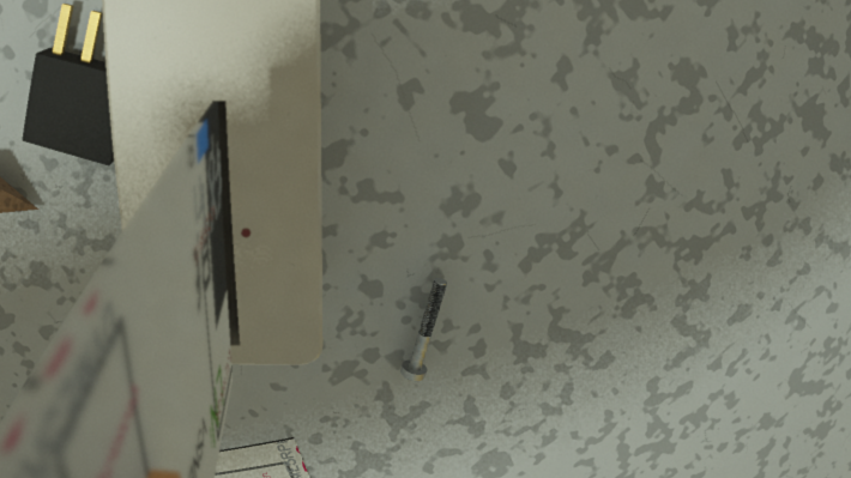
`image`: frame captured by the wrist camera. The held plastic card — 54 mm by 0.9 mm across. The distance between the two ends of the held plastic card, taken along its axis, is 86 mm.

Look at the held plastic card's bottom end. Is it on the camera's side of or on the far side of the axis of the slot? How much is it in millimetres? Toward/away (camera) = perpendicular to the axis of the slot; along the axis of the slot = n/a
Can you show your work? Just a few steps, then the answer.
Leading end at (222, 252), slot at (226, 232)
Gap along the axis ≈ 21.6 mm
Pushed straight in, it lands at (236, 207)
Its miss has a component of 26.4 px towards the camera
Scale that way ≈ 4.44 px/mm
Offset = 26.4 / 4.44 = 5.9 mm
Answer: Camera's side, 5.9 mm

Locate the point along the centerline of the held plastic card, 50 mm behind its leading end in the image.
(165, 441)

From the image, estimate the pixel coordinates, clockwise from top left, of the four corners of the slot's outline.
(212, 100), (225, 100), (240, 345), (228, 345)

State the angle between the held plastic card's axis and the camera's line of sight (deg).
26 deg

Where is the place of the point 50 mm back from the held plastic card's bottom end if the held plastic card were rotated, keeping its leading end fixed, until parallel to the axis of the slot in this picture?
(165, 441)

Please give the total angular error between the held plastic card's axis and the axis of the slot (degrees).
0 deg
